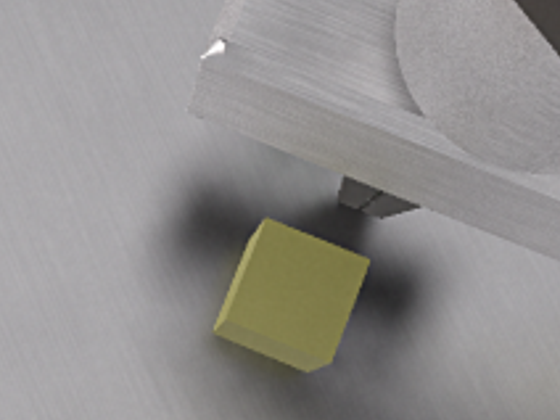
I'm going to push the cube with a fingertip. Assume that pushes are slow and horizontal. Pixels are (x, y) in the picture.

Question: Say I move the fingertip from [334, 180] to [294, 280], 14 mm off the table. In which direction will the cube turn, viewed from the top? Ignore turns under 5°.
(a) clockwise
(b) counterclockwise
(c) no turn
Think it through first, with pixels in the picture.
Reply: In the picture, it goes mostly down.
The center of mass is at [287, 297].
The push's line passes through the center of mass.
Pushing down, through the center of mass, slides it with almost no turn.
Answer: c
